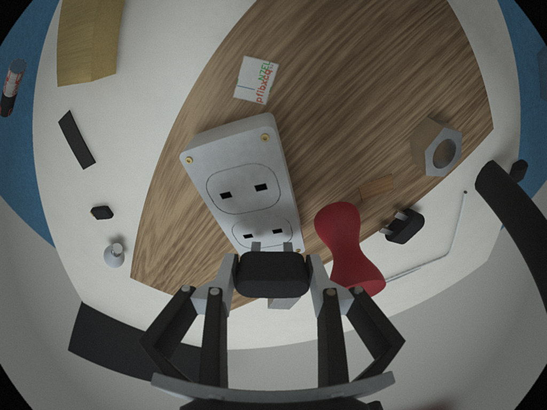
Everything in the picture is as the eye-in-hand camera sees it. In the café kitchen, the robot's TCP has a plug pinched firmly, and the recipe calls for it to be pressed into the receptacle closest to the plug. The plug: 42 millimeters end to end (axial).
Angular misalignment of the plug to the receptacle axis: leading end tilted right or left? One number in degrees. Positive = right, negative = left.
1

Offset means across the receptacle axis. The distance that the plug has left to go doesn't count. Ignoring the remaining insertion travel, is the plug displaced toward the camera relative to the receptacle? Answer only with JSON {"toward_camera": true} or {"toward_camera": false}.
{"toward_camera": false}

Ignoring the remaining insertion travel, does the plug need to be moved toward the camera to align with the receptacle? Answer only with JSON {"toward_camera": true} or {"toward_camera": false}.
{"toward_camera": true}

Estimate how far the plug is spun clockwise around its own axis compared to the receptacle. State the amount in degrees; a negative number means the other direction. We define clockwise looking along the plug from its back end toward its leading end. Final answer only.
16

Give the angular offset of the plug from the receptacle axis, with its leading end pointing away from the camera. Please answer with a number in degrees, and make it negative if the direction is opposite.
16
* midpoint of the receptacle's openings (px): (262, 233)
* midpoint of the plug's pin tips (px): (271, 243)
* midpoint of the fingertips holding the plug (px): (272, 263)
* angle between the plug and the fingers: 0°
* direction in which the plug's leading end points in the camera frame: [-0.01, -0.45, 0.89]
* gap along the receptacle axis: 0.006 m
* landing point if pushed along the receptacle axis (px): (271, 236)
